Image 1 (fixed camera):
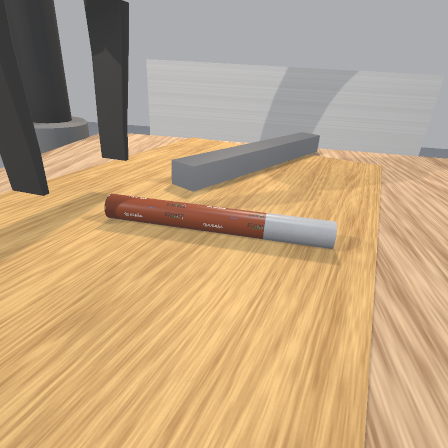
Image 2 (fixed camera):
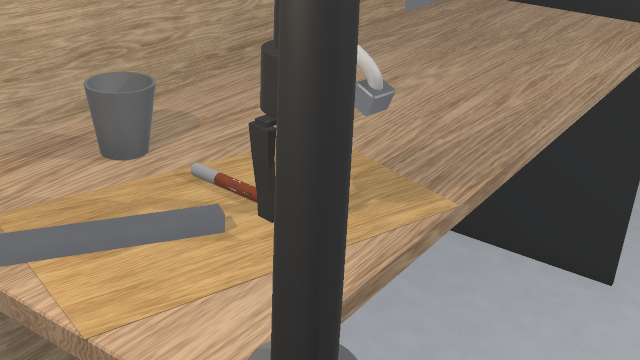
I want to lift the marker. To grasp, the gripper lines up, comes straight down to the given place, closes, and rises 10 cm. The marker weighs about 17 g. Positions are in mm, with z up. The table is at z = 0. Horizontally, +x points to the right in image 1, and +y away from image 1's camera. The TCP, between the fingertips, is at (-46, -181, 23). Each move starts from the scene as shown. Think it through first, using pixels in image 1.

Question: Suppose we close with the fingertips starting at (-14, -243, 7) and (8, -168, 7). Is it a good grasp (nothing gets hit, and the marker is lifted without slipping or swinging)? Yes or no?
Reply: Open fingertips: (98, 238) and (163, 191)
Their height above the table: 7 mm
Way in: clear.
The fingers overlap it by 9 mm from their tips.
Width at the pads: 17 mm
Once gripped, the pads press on it head-on.
Weight: about 17 g
Center of mass: (216, 219), 52 mm horizontally from the middle of where it's gripped
The pads can hold that.
Answer: Yes

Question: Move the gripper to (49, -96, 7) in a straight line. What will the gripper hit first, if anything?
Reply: Path of the gripper's tip: (80, 172) to (219, 167)
Height above the table: 23 mm to 7 mm
After 105 mm, a finger hits the steel bar at (223, 159).
Answer: The steel bar

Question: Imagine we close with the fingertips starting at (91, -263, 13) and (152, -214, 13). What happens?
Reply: Open fingertips: (303, 257) and (384, 219)
Their height above the table: 13 mm
Way in: clear.
The fingers overlap it by 3 mm from their tips.
They meet a corner or a slope.
That's too steep for friction to hold.
Answer: It slips out as the fingers close.

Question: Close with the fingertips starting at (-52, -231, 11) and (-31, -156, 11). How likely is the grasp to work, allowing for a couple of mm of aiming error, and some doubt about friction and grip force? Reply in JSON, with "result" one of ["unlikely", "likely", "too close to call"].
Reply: Open fingertips: (35, 218) and (116, 178)
Their height above the table: 11 mm
Way in: clear.
Between the pads: nothing. They close 11 mm to the side of it.
Answer: {"result": "unlikely"}

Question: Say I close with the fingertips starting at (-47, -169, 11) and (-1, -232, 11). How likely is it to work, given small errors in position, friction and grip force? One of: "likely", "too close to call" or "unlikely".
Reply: Open fingertips: (87, 183) and (127, 224)
Their height above the table: 11 mm
Way in: clear.
The fingers overlap it by 5 mm from their tips.
They meet a corner or a slope.
That's too steep for friction to hold.
Answer: unlikely
